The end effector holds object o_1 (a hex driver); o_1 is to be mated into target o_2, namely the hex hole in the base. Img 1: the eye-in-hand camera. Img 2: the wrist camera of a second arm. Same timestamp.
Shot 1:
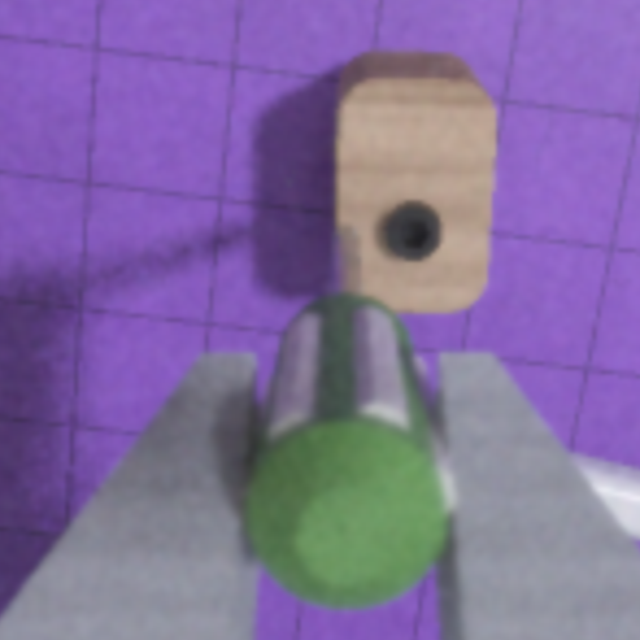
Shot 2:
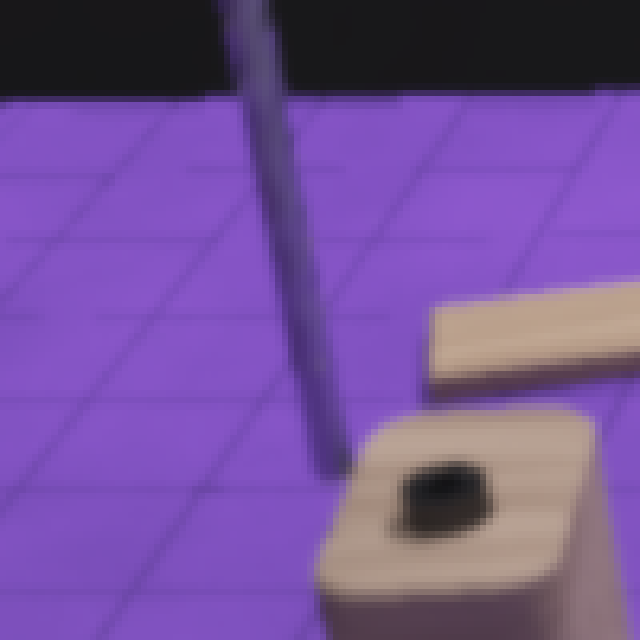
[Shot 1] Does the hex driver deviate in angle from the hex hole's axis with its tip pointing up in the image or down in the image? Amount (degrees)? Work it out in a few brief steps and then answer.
Tip at (344, 234)
50 mm back along its center line: (345, 318)
If it were straight, that would be at (343, 371)
The difference has a component of 52.0 px up in the image
At about 10.03 px/mm, that's 52.0 / 10.03 = 5.2 mm
Its rear end leans asin(5.2 / 50) = 6° that way, so its tip points down in the image
Final answer: down, 6°
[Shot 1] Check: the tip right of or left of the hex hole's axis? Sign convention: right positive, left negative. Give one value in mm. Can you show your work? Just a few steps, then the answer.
Tip at (344, 234), hex hole at (413, 234)
Gap along the axis ≈ 1.3 mm
Pushed straight in, it lands at (344, 232)
Its miss has a component of 69.1 px left
Scale that way ≈ 7.63 px/mm
Offset = 69.1 / 7.63 = 9.1 mm
Final answer: -9.1
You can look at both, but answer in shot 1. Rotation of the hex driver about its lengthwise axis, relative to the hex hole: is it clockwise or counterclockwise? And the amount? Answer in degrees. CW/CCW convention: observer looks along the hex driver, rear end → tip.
Unclear from this view: somewhere between 16° clockwise and 22° counterclockwise. A closer look or another angle would help.
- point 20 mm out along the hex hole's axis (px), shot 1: (422, 278)
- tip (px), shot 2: (333, 475)
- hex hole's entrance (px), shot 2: (443, 483)
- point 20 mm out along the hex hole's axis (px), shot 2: (399, 270)
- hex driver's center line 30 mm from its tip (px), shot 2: (269, 134)
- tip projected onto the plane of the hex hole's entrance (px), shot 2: (337, 489)
